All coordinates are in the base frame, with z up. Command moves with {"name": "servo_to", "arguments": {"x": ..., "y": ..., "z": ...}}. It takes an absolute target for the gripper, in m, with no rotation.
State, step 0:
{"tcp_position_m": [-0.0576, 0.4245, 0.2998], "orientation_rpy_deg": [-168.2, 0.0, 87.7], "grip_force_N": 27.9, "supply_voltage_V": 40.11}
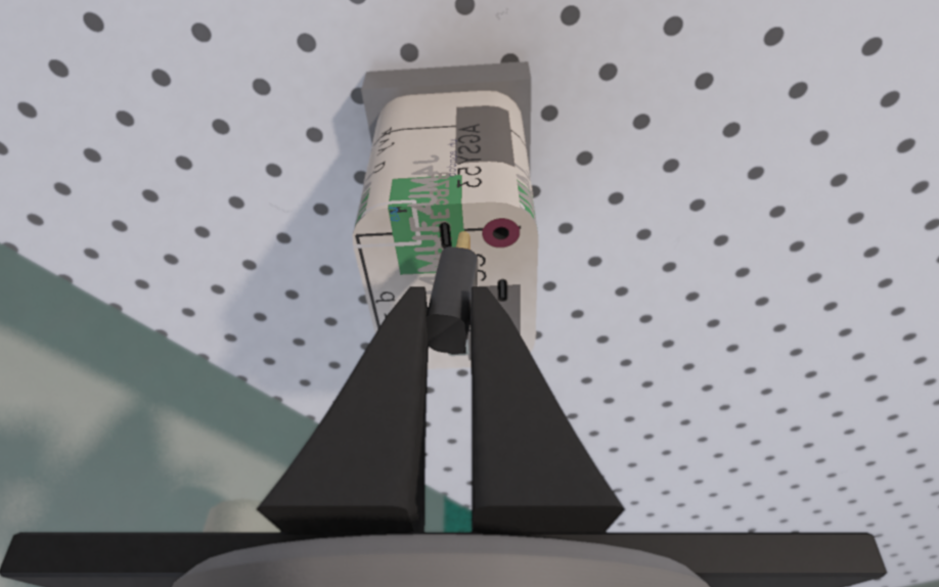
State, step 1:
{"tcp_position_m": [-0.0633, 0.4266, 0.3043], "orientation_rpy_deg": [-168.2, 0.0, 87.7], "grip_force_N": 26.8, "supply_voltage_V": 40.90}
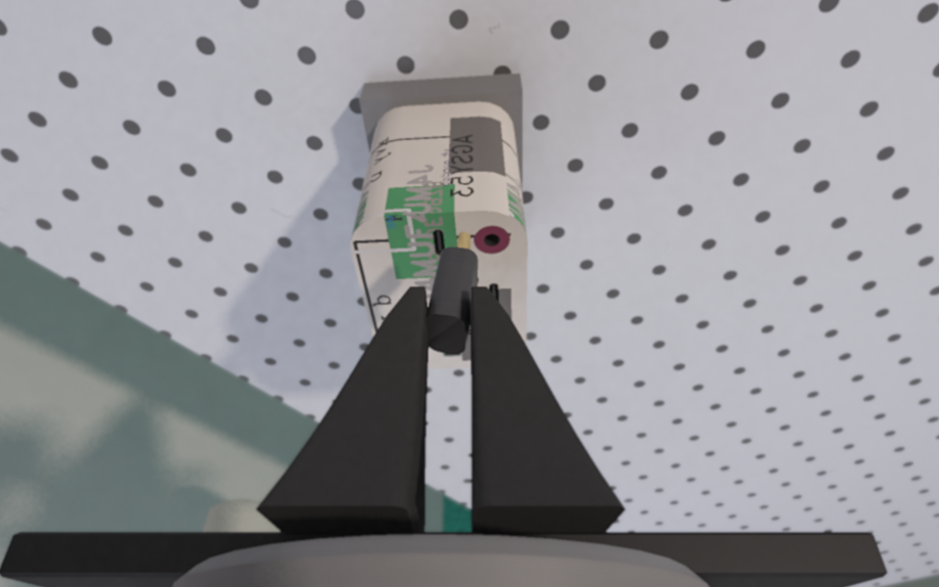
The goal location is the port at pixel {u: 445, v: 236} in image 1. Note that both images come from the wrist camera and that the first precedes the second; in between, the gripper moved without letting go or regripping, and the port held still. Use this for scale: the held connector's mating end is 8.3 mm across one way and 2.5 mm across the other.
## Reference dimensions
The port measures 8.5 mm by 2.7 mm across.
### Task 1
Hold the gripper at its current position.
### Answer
{"name": "servo_to", "arguments": {"x": -0.0633, "y": 0.4266, "z": 0.3043}}
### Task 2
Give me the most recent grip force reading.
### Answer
26.8 N
